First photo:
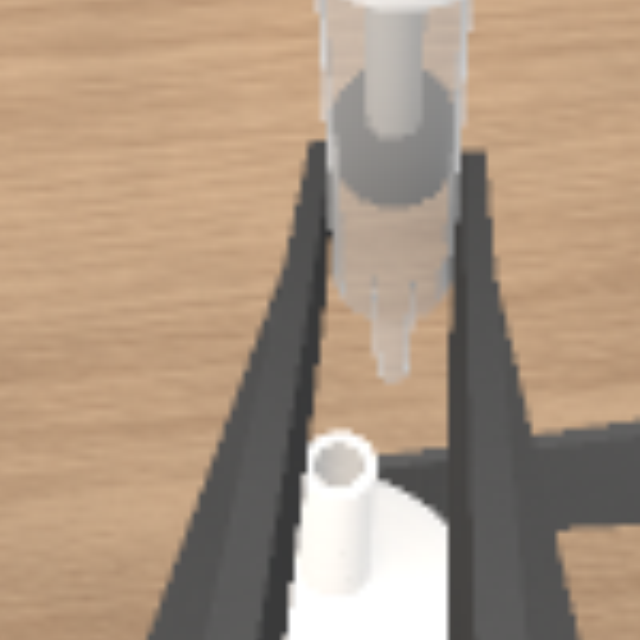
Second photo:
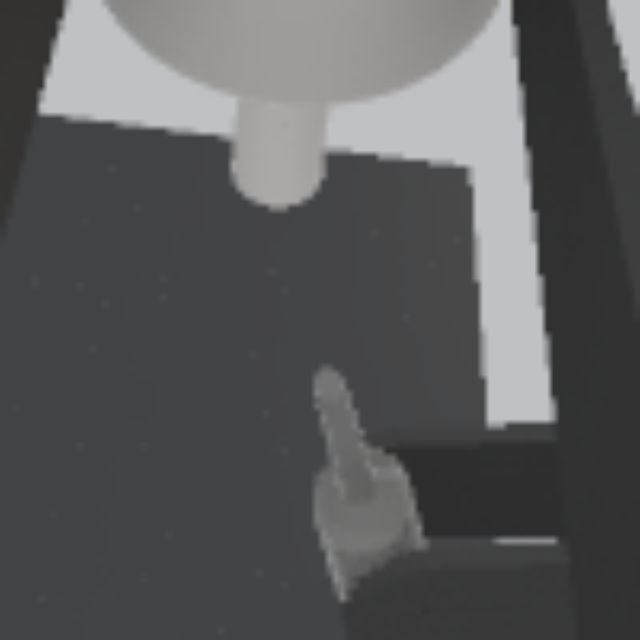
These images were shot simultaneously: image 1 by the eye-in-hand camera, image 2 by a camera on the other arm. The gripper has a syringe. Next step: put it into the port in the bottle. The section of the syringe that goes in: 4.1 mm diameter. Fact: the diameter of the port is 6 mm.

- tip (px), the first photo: (392, 368)
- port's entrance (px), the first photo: (339, 465)
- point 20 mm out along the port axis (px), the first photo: (343, 354)
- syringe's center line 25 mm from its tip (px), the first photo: (393, 254)
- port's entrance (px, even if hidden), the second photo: (277, 167)
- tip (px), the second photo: (328, 384)
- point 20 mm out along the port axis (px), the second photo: (265, 303)
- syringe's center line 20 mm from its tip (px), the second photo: (358, 487)
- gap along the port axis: 26.0 mm
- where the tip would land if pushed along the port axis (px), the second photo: (349, 209)
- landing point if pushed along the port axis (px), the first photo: (382, 515)

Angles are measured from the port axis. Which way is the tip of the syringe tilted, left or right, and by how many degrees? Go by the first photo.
Right, 1.9 degrees

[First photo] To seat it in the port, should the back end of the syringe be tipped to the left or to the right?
right

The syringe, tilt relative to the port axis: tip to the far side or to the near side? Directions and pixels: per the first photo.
far side

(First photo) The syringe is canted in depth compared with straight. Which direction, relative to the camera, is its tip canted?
Away from the camera

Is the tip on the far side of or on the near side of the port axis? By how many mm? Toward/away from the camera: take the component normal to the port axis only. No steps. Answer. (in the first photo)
6.3 mm to the near side
